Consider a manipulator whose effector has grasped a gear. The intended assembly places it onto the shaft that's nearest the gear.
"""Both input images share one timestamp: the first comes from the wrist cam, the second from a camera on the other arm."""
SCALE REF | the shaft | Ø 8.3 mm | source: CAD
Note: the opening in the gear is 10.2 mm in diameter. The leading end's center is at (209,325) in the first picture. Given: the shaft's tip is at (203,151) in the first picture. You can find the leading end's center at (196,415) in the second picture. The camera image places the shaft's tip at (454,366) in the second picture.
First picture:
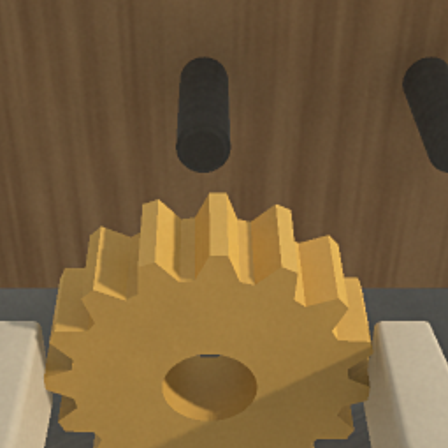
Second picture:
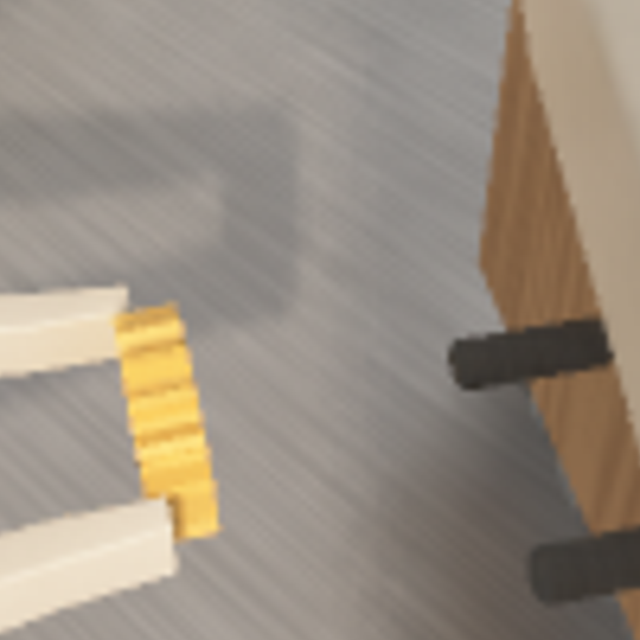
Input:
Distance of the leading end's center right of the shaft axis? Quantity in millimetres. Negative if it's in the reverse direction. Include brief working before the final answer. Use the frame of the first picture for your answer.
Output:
Leading end at (209,325), shaft at (203,151)
Gap along the axis ≈ 43.1 mm
Pushed straight on, it lands at (209,149)
Its miss has a component of 5.9 px right
Scale that way ≈ 6.65 px/mm
Offset = 5.9 / 6.65 = 0.9 mm
So: 0.9
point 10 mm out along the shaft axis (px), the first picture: (202,184)
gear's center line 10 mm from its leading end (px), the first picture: (209,387)
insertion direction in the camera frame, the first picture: [0.00, -0.68, 0.73]
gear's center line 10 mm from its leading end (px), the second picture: (133,429)
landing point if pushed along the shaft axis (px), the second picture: (456,370)
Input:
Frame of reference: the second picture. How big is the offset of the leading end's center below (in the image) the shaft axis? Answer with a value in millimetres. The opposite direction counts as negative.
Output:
0.6
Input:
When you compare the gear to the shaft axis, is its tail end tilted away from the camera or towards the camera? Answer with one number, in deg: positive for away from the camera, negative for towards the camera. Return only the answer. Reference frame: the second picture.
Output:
3
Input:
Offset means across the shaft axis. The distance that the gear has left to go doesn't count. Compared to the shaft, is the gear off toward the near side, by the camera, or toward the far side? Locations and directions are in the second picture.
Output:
Toward the near side, 0.7 mm.
